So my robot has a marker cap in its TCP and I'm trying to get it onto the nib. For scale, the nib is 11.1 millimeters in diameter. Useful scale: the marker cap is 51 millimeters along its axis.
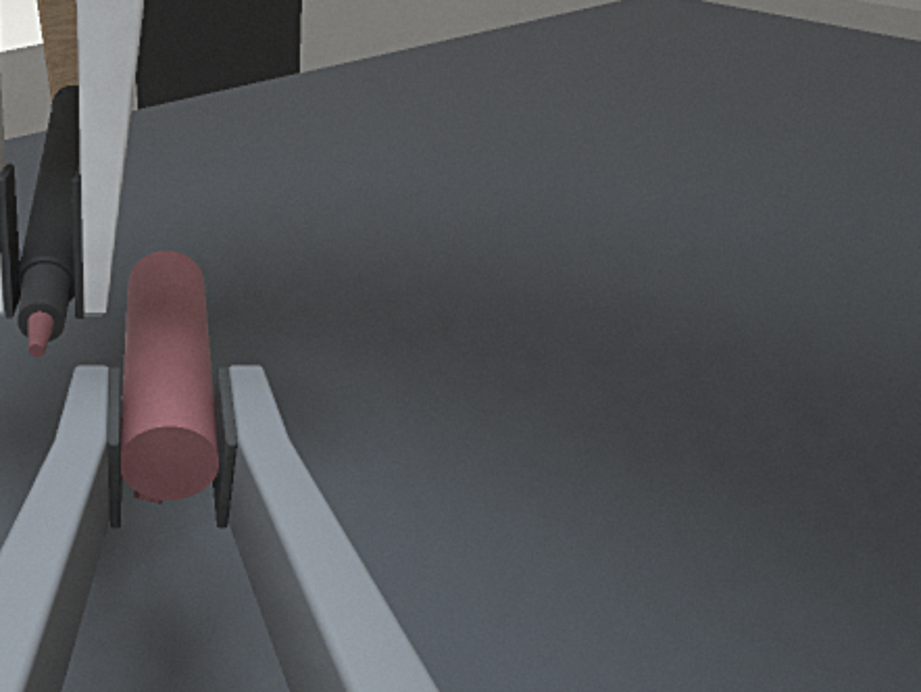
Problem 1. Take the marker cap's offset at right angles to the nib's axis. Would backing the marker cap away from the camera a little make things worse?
No

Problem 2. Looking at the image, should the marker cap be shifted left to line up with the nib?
Yes

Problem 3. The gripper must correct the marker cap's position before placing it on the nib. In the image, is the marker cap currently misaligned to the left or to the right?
To the right
